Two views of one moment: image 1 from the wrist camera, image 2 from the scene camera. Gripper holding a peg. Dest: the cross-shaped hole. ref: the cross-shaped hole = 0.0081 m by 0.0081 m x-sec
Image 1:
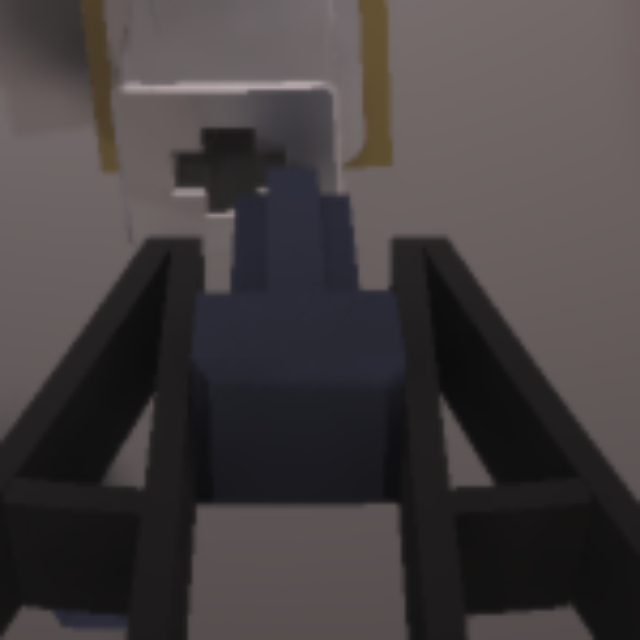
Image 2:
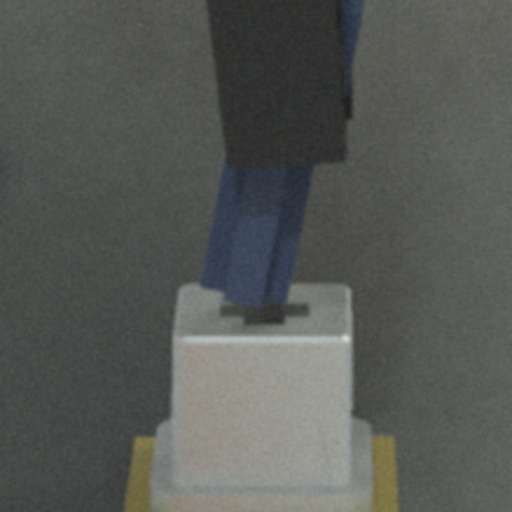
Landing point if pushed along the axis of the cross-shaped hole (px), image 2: (244, 325)
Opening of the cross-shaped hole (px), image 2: (263, 309)
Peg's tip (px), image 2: (244, 290)

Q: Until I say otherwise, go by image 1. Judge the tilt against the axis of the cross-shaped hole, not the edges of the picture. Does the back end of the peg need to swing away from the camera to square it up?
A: Yes

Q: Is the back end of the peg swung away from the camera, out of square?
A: No
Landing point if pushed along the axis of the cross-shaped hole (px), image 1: (292, 187)
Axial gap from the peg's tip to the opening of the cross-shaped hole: 3.3 mm
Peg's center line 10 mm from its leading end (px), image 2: (265, 183)
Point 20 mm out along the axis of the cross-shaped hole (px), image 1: (217, 351)
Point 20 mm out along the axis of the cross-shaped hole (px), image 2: (264, 95)
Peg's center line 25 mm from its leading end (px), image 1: (297, 404)

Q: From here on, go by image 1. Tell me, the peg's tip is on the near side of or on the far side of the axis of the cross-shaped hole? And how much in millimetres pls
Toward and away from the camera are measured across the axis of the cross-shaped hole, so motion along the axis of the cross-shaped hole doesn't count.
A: Far side, 1.3 mm
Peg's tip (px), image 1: (292, 214)
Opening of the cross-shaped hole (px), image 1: (229, 172)
